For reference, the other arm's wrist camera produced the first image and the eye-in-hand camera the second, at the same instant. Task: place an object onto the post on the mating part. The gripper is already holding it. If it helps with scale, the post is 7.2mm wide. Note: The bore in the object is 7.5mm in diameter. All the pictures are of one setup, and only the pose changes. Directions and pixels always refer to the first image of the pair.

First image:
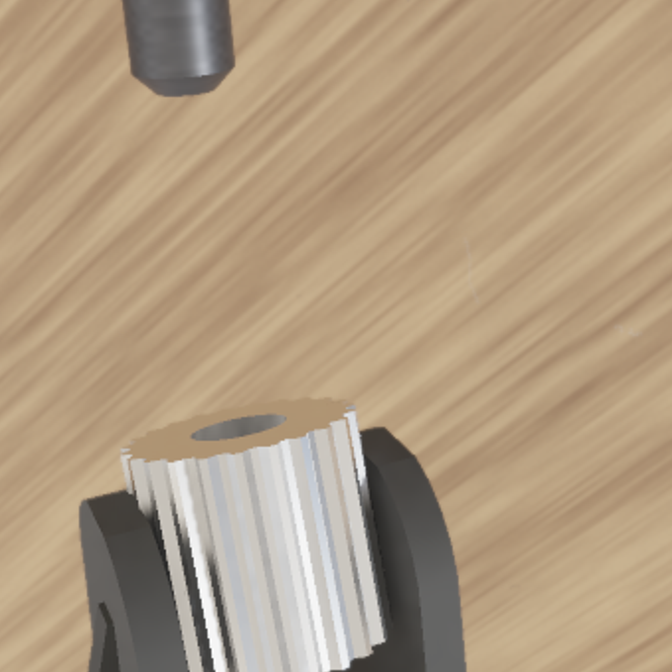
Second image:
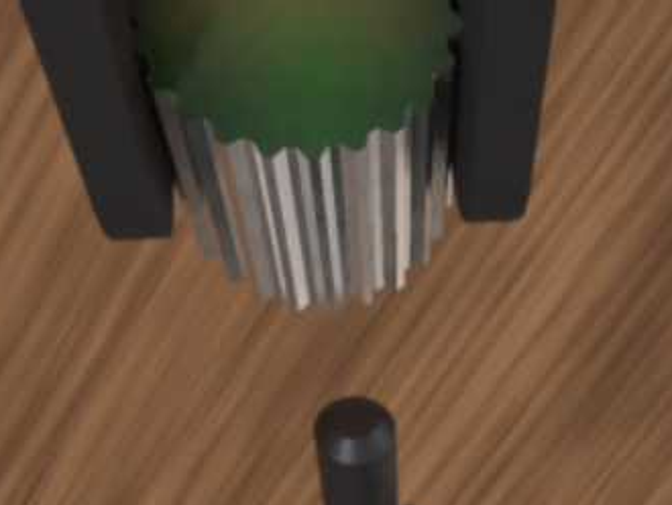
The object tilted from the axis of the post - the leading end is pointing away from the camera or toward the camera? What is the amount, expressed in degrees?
Away, 14°
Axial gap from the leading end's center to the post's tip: 26 mm

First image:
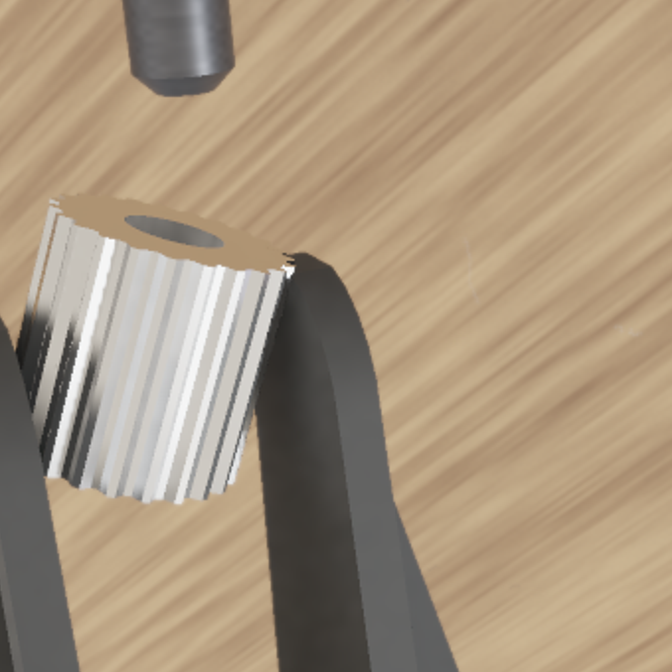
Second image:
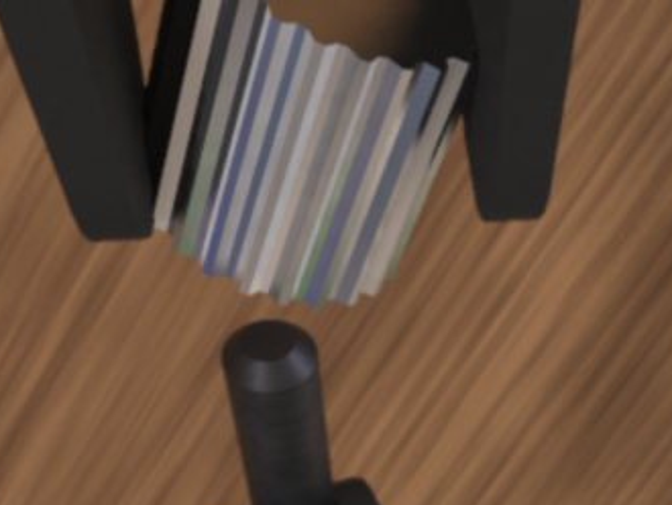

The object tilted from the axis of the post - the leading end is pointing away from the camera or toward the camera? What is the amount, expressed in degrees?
Away, 4°
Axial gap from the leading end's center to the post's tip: 10 mm

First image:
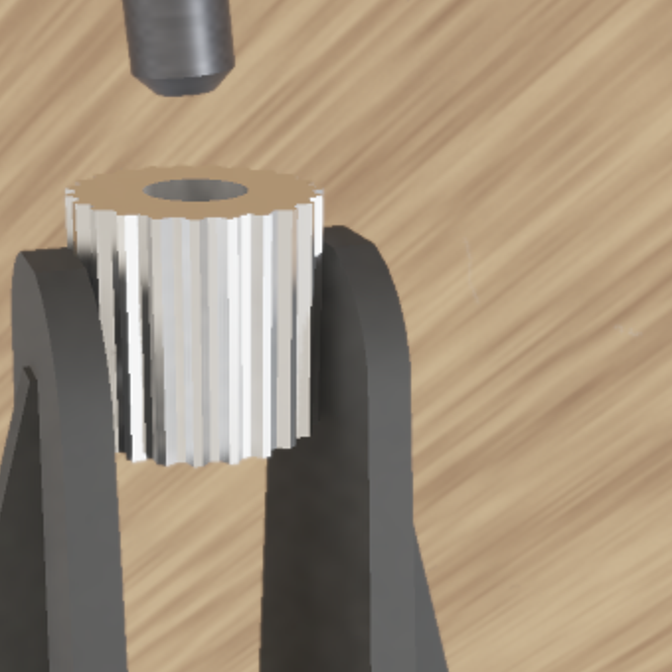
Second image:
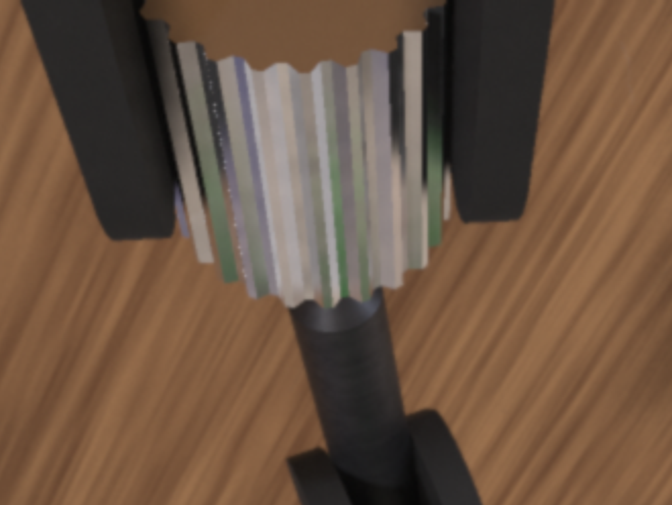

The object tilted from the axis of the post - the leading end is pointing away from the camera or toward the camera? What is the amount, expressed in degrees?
Away, 1°
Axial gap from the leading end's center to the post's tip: 7 mm

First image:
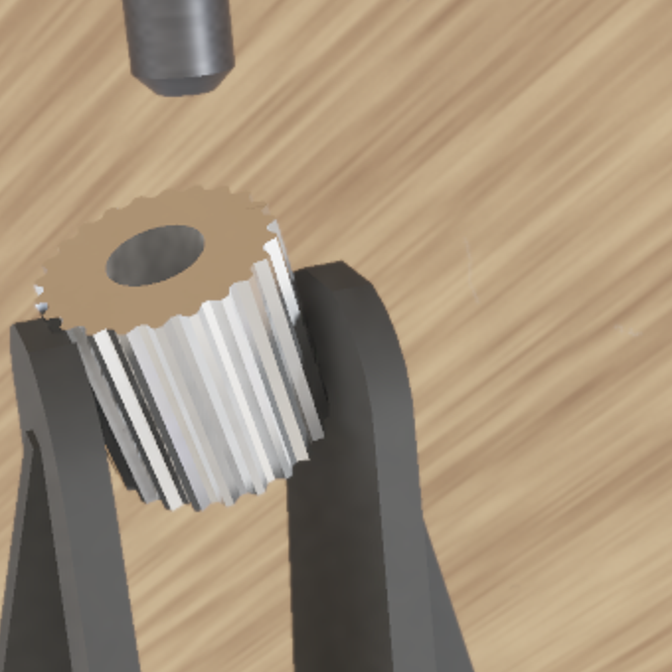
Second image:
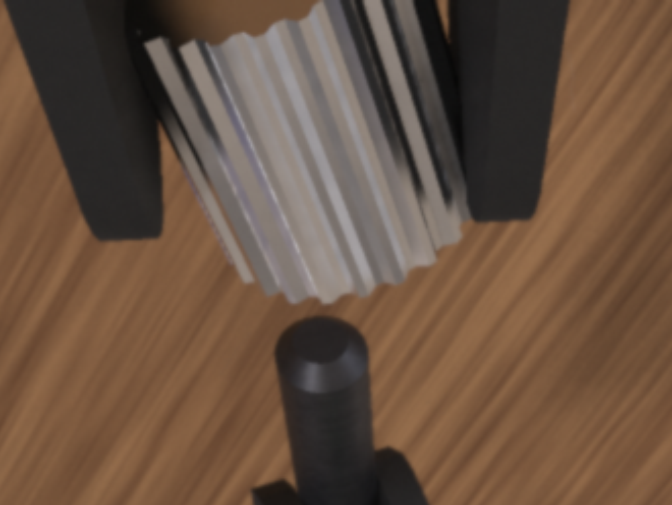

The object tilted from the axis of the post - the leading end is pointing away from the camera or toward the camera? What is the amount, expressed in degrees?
Toward, 15°
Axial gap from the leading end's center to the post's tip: 12 mm
